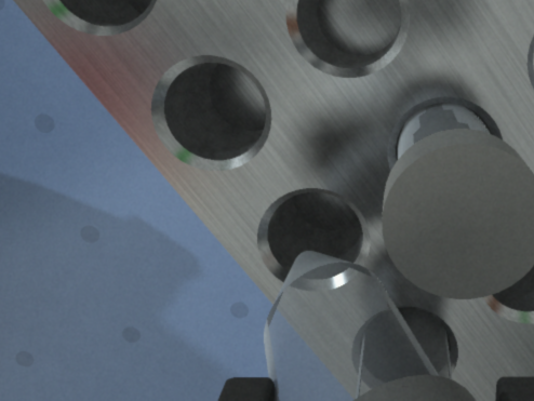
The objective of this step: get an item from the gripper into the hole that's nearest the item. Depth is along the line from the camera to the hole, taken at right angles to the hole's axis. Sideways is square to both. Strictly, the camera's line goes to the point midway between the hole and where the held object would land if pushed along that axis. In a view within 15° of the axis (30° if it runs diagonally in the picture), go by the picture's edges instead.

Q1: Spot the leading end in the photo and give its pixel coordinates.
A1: (307,262)
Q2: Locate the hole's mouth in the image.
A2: (313,240)
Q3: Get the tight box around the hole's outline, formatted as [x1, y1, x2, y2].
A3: [265, 195, 362, 284]
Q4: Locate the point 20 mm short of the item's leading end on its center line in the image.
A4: (327,316)
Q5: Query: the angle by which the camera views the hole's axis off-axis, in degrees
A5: 33°
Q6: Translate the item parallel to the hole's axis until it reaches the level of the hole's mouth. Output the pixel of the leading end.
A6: (314,242)
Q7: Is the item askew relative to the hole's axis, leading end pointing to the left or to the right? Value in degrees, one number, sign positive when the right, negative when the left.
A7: -21
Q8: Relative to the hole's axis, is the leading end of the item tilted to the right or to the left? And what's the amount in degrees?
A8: left, 21°
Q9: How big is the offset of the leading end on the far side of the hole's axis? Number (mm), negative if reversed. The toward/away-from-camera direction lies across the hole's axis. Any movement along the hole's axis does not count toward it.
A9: 0
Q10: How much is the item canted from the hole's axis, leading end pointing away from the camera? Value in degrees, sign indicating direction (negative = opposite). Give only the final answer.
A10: 10
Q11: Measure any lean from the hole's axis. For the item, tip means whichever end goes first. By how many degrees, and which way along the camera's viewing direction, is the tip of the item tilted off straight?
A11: 10° away from the camera
